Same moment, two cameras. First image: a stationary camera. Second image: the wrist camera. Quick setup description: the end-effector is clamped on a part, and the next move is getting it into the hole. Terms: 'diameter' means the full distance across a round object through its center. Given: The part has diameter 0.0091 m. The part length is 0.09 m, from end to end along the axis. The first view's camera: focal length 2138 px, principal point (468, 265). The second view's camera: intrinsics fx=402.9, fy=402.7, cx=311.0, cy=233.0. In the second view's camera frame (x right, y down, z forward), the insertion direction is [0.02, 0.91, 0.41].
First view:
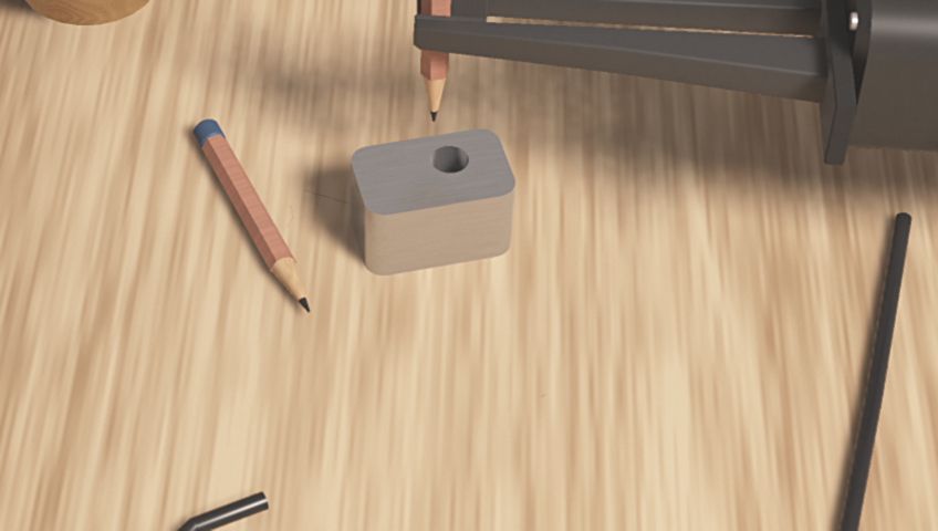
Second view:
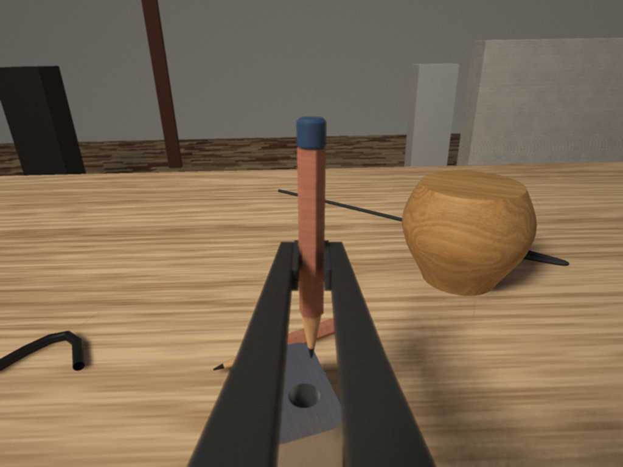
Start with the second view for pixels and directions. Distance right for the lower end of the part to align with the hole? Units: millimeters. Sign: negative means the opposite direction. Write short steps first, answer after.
Lower end at (311, 357), hole at (304, 395)
Gap along the axis ≈ 13.7 mm
Pushed straight in, it lands at (311, 384)
Its miss has a component of 8.1 px right
Scale that way ≈ 2.53 px/mm
Offset = 8.1 / 2.53 = 3.2 mm
So: -3.2

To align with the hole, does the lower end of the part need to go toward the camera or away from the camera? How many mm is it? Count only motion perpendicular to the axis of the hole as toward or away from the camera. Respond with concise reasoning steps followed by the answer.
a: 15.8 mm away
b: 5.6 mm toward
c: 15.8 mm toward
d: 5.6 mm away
The second view: lower end at (311, 357), hole at (304, 395)
The first view: lower end at (433, 120), hole at (449, 159)
Let g be the gap along the axis, d the offset away from the second view's camera, and s the offset to the right in the second view
s ≈ 3.2 mm
In the second view it looks 13.6 mm out along the axis: 0.69 g + 0.72 d - 0.01 s = 13.6
In the first view it looks -5.6 mm across the axis (right is positive): -1.0 d = -5.6
Solving: g = 13.9 mm, d = 5.6 mm
So: b

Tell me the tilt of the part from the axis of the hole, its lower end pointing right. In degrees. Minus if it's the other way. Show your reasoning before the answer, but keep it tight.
Lower end at (311, 357)
50 mm back along its center line: (311, 239)
If it were straight, that would be at (308, 240)
The difference has a component of 2.5 px right
At about 2.96 px/mm, that's 2.5 / 2.96 = 0.8 mm
Its upper end leans asin(0.8 / 50) = 1° that way, so its lower end points left
So: -1

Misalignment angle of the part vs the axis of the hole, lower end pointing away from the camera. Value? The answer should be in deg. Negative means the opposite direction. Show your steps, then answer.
If it were straight, the part would be seen about 49° from end-on
It's seen about 50° from end-on
Its upper end leans 50 - 49 = 1° away from the camera, so its lower end points toward the camera
So: -1
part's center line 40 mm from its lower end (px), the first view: (435, 24)
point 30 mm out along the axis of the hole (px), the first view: (452, 91)
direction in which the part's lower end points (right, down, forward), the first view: [-0.03, 0.68, 0.73]
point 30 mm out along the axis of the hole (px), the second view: (302, 332)
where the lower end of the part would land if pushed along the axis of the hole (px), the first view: (432, 151)

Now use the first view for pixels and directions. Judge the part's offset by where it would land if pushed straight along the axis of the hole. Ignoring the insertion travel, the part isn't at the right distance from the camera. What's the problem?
It's too far from the camera.
